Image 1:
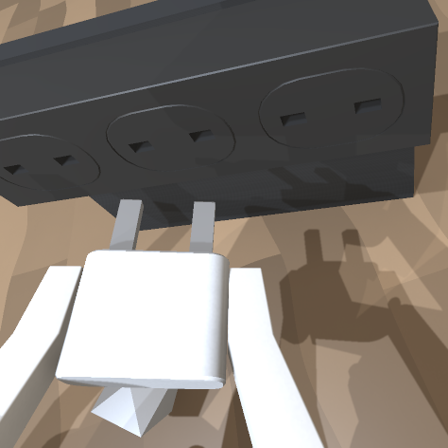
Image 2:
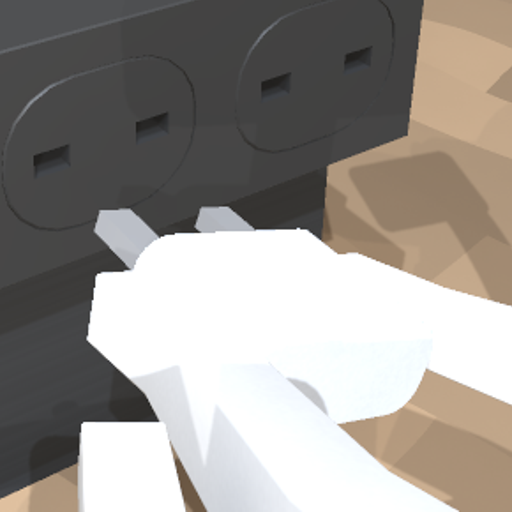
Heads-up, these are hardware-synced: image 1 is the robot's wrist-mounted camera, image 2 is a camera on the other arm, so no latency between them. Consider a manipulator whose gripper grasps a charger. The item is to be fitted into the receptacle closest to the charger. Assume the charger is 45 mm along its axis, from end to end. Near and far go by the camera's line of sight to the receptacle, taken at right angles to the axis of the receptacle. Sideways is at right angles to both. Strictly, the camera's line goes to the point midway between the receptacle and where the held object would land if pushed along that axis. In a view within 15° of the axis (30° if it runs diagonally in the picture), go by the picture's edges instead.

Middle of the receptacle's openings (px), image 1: (171, 141)
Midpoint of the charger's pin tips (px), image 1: (168, 202)
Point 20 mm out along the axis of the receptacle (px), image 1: (162, 196)
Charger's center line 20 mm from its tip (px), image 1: (159, 270)
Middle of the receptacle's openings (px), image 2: (103, 144)
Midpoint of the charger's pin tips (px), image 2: (161, 216)
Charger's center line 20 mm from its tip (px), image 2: (230, 281)
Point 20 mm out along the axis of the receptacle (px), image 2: (160, 198)
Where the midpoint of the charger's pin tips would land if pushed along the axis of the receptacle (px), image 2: (105, 161)
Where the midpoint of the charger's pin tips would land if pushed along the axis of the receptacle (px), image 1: (177, 148)
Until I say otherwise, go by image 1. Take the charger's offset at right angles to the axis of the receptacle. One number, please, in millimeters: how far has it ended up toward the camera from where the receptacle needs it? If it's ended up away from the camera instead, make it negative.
-3.3 mm
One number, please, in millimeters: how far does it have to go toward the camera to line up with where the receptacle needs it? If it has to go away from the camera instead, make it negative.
+3.3 mm
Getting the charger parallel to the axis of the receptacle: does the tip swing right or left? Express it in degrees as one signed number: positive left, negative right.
0
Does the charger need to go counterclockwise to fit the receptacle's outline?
Yes
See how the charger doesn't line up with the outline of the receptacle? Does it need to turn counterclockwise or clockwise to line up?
counterclockwise
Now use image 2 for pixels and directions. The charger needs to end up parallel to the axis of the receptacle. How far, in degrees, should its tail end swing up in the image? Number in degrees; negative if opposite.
-1
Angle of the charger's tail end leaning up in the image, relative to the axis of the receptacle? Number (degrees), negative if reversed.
+1
